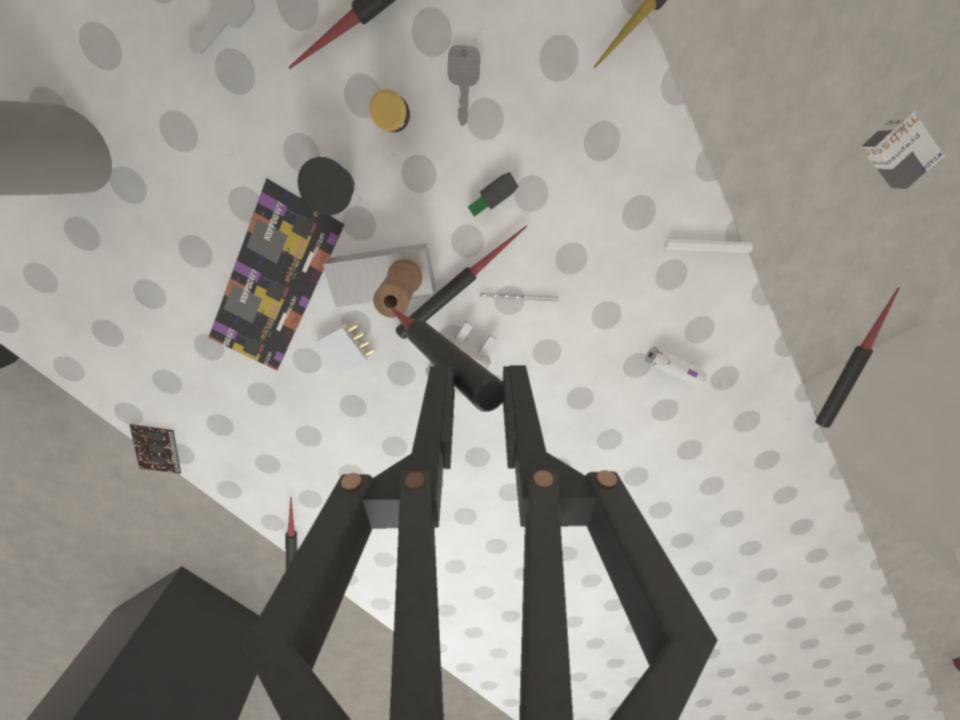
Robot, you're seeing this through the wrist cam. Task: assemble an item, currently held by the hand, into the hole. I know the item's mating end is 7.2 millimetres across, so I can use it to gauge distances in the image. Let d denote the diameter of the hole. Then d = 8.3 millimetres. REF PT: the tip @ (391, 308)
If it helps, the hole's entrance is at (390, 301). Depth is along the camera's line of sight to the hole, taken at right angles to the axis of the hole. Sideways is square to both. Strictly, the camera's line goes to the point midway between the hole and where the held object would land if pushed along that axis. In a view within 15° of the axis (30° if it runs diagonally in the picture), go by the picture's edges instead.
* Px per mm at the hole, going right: 1.8
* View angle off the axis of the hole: 22°
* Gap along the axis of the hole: 8.2 mm
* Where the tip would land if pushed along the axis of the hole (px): (394, 303)
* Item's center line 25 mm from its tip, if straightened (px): (382, 324)
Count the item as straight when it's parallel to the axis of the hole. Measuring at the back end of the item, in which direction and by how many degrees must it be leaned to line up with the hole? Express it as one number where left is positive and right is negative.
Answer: +17°
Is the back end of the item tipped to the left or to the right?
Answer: right
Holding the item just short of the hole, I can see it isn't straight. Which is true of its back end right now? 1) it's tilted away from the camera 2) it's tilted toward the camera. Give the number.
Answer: 2
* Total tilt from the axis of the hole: 25°
